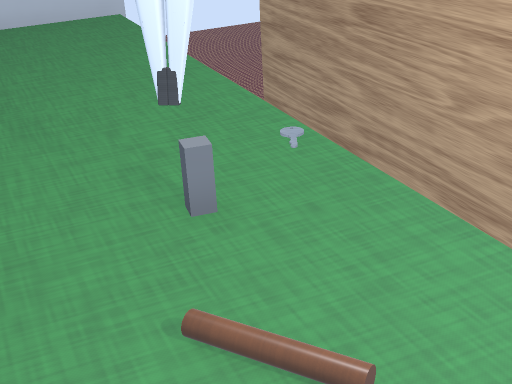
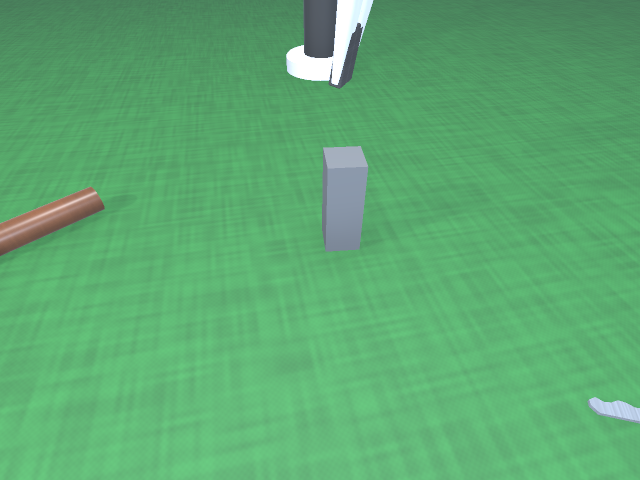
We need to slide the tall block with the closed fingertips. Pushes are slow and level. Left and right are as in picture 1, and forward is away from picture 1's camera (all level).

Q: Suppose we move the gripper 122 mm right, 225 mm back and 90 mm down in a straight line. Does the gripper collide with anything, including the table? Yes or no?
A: Yes

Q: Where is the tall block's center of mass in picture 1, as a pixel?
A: [198, 176]
